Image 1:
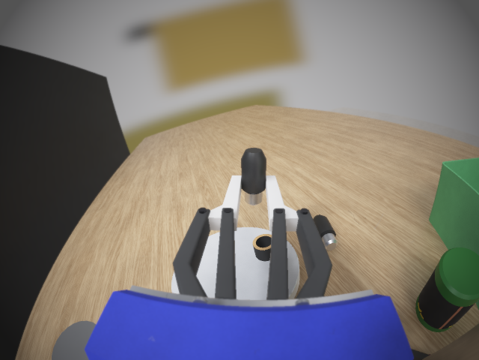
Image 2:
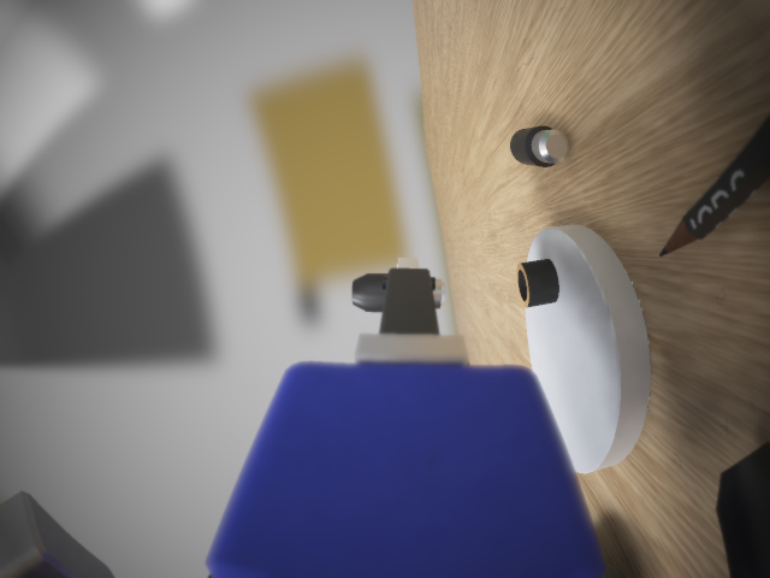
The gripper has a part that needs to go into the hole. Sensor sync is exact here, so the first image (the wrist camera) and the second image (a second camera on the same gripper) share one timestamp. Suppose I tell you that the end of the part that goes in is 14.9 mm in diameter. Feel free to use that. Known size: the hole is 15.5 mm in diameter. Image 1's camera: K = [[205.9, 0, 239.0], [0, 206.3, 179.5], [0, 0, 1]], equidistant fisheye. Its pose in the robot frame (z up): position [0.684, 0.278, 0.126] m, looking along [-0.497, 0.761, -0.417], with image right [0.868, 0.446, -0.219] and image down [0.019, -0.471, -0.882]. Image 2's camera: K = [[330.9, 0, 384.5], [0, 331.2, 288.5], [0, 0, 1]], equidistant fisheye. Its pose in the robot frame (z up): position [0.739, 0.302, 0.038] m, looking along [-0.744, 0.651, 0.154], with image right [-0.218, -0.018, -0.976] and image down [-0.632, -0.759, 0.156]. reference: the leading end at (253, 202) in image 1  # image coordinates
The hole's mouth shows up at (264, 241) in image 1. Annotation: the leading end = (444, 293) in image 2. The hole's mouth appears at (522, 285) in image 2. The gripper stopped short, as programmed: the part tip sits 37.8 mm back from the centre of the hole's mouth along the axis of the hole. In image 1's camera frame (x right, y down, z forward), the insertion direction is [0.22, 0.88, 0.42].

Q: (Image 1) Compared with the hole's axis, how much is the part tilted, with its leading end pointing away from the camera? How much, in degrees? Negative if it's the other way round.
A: 2
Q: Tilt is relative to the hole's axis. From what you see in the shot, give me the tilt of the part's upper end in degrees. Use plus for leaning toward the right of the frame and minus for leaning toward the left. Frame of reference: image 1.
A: 11°
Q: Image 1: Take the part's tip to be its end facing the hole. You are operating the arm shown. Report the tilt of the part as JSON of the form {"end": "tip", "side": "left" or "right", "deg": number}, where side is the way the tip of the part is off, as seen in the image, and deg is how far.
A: {"end": "tip", "side": "left", "deg": 11}
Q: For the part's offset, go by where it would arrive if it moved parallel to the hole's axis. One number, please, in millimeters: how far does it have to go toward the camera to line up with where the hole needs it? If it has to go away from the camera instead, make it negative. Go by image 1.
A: +9.9 mm
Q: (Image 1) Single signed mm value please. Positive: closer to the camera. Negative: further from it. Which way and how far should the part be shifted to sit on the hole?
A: 9.9
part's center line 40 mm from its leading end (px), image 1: (253, 157)
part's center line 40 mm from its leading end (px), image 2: (364, 292)
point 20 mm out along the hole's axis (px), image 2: (482, 292)
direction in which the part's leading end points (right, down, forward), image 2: [1.00, 0.02, -0.06]
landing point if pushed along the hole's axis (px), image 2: (517, 282)
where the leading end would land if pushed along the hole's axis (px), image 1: (260, 235)
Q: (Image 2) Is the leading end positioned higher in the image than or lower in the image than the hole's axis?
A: higher
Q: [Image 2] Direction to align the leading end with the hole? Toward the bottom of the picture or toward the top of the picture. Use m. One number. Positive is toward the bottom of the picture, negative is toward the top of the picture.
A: 0.0020
